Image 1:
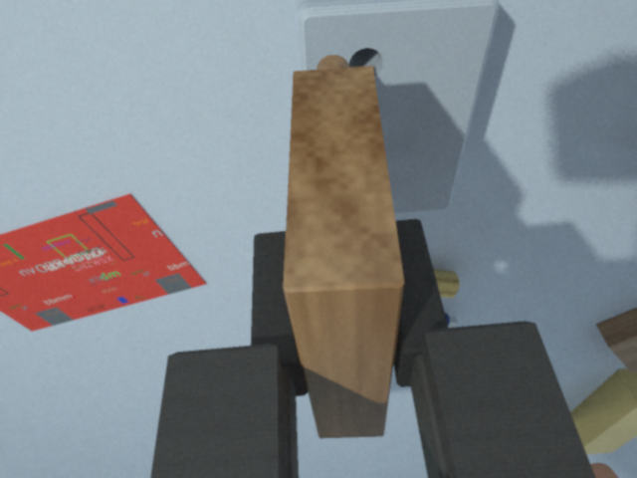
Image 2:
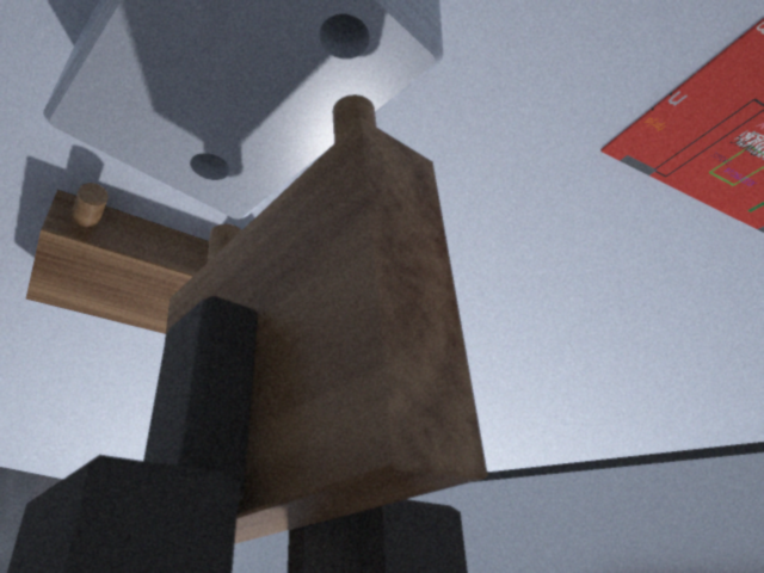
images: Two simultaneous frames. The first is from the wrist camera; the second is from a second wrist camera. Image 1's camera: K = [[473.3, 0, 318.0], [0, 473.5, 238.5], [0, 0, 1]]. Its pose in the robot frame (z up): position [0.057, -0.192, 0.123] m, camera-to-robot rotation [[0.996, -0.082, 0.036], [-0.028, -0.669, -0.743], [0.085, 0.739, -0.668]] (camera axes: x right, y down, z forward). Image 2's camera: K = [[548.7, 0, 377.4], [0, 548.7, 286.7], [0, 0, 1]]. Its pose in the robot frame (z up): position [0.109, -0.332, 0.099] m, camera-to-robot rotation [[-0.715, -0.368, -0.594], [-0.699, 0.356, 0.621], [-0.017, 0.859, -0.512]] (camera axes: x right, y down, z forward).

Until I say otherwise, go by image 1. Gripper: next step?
Swing the held block's rear end 5.1° right and 2.5° toward the camera, pivoting on its leading end. Turn it 2.5° clockwise, as seen from its rear end. Move the held block 7 mm right and 6 mm away from the camera. Then slide it straight in.
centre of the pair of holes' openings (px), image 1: [362, 139]
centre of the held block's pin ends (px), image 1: [336, 145]
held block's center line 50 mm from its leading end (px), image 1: [345, 332]
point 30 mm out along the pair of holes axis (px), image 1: [382, 221]
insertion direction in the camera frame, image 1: [-0.09, -0.74, 0.67]
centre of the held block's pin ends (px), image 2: [282, 178]
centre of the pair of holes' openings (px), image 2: [268, 110]
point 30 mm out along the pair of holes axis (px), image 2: [245, 246]
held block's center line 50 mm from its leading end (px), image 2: [280, 447]
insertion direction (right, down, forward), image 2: [0.02, -0.86, 0.51]
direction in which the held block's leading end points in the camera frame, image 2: [-0.08, -0.86, 0.50]
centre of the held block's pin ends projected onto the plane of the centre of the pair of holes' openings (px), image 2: [287, 146]
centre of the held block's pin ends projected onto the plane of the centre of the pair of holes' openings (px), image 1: [333, 126]

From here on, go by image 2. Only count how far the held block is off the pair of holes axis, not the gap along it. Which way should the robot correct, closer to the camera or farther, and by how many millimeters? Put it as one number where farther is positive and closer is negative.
-8 mm

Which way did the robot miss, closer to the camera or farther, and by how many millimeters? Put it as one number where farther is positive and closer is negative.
+8 mm

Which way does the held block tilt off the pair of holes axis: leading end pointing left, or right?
left

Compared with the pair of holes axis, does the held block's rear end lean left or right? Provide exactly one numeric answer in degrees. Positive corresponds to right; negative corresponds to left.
5.6
